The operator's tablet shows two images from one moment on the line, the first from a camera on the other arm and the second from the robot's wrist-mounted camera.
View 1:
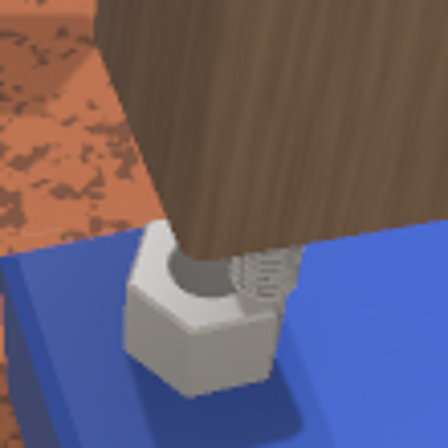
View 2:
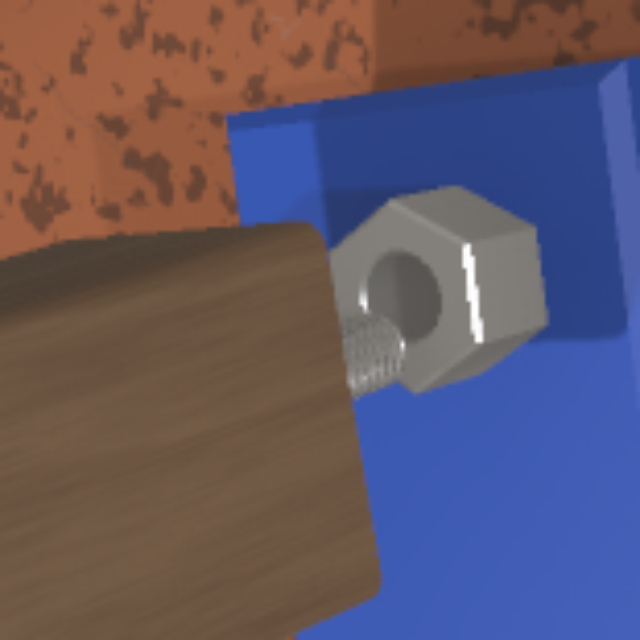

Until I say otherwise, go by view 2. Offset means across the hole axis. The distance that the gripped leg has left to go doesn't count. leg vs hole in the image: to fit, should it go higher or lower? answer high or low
high

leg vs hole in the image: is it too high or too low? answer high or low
low

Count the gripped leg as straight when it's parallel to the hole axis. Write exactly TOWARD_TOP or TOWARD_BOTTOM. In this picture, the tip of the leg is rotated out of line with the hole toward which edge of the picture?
TOWARD_TOP

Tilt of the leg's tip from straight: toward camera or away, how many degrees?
Toward, 2°

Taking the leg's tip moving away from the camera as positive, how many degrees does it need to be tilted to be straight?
2°

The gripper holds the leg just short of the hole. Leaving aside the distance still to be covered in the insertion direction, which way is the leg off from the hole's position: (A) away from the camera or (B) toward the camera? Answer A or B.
A

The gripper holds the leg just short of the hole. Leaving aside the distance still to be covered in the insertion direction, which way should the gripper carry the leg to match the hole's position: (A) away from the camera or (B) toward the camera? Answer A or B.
B
